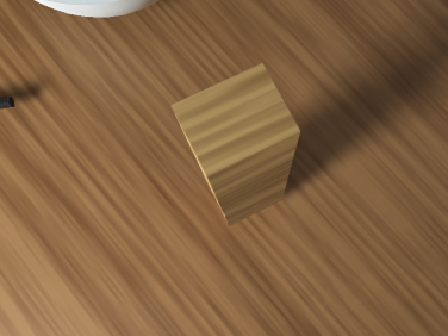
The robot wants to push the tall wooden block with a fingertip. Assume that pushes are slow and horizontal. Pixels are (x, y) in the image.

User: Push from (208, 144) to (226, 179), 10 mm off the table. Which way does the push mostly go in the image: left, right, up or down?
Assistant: down

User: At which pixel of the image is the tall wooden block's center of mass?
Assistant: (241, 165)

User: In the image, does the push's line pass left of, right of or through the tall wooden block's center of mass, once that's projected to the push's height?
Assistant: Left of it

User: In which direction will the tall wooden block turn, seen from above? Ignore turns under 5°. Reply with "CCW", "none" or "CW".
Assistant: CCW
